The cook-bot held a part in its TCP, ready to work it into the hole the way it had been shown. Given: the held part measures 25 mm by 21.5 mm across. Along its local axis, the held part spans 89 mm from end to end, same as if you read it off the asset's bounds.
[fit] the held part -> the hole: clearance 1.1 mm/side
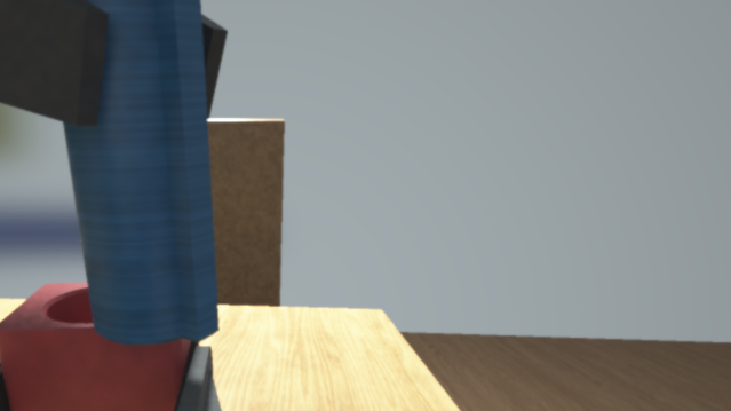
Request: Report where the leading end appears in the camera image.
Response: x=152, y=324

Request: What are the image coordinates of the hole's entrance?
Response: x=103, y=301

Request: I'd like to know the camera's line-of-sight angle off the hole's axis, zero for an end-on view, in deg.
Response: 72 degrees

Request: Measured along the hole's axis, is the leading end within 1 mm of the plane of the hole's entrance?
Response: yes

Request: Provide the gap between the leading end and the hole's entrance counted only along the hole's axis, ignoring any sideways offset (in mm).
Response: 0.2 mm

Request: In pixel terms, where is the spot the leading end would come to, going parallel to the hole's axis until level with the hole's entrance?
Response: x=152, y=325

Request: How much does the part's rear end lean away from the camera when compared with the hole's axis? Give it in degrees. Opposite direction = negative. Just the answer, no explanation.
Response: 0

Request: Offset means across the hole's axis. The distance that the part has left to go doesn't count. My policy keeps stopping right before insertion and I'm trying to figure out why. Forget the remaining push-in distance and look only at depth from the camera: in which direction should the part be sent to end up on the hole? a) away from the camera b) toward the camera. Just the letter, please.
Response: a

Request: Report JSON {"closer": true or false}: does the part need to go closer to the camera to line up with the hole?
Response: {"closer": false}

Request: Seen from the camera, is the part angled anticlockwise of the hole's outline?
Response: No

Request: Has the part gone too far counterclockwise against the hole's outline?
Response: No
